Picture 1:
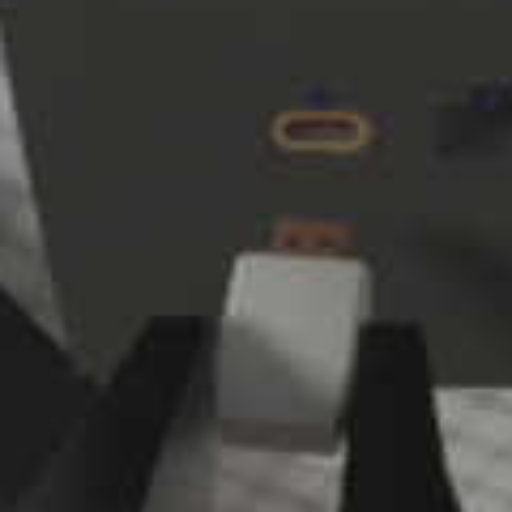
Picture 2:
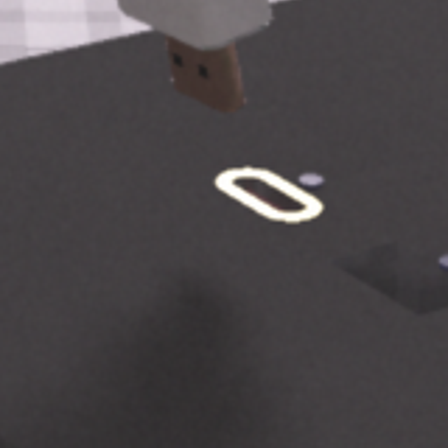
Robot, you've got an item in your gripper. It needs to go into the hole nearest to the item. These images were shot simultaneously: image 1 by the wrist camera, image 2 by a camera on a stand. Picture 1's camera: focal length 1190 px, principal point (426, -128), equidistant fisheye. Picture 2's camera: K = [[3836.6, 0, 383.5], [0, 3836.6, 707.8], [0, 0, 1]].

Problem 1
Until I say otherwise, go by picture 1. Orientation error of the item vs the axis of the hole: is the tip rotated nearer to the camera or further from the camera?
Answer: nearer
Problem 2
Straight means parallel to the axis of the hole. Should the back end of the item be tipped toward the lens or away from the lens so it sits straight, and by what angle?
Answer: Toward the lens, 11°
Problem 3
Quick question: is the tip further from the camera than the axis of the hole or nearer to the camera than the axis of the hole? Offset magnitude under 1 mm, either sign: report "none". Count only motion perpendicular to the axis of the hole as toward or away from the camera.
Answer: further
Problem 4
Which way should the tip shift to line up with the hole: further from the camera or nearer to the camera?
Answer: nearer
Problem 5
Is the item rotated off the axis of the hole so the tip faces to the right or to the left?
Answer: right
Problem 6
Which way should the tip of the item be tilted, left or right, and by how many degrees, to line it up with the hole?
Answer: Left, 3 degrees
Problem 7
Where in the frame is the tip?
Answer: (314, 227)
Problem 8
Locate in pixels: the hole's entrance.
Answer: (321, 131)
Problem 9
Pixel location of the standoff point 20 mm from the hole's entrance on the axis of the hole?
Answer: (306, 244)
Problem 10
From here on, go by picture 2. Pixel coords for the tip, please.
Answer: (209, 97)
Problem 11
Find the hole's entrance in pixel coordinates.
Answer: (268, 194)
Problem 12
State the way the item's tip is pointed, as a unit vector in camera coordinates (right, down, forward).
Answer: [0.14, 0.82, 0.55]
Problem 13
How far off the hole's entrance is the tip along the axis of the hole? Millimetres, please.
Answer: 9.8 mm
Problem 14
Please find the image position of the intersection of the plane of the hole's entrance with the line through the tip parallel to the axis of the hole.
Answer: (207, 209)
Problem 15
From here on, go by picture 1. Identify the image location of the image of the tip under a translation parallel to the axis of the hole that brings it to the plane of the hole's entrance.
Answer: (321, 173)
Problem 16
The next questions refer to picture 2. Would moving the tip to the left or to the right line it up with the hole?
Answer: right
